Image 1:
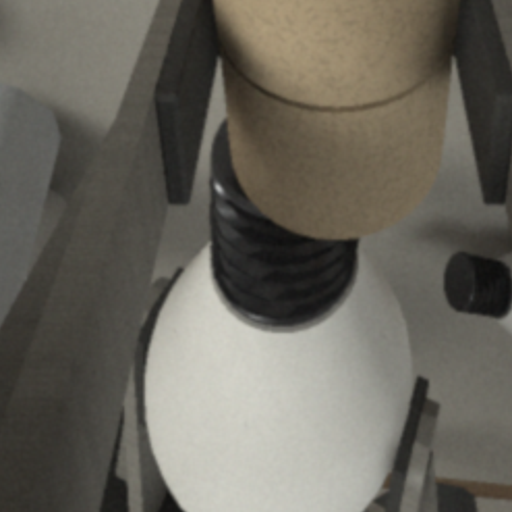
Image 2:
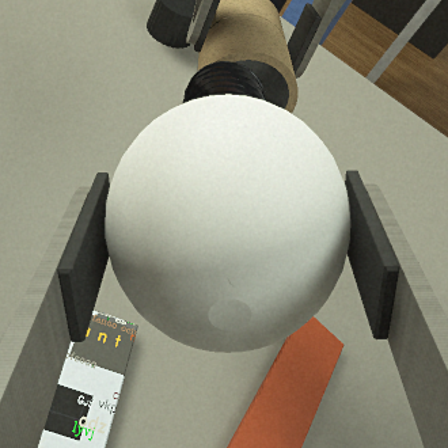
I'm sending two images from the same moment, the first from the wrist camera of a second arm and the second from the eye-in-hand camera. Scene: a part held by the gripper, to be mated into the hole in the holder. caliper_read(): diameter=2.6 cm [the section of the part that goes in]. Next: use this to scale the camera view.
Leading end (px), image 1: (289, 144)
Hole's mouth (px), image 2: (247, 96)
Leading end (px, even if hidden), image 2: (224, 96)
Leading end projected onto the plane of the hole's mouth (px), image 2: (224, 90)
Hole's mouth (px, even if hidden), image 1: (336, 132)
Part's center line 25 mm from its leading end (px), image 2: (225, 137)
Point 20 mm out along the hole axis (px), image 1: (336, 206)
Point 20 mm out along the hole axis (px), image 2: (250, 135)

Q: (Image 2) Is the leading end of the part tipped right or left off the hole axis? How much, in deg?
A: 0°

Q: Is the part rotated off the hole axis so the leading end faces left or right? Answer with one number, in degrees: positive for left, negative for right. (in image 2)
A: 0
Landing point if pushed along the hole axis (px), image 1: (288, 130)

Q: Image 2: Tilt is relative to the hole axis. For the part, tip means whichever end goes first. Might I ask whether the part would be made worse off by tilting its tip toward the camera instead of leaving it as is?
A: No

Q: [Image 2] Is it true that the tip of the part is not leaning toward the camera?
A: Yes

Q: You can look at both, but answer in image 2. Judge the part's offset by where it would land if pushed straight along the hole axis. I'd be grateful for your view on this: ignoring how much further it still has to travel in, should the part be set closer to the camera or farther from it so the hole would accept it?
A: farther

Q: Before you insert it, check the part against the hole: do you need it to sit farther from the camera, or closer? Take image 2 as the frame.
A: Farther

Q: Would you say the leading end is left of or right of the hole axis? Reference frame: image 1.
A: Left
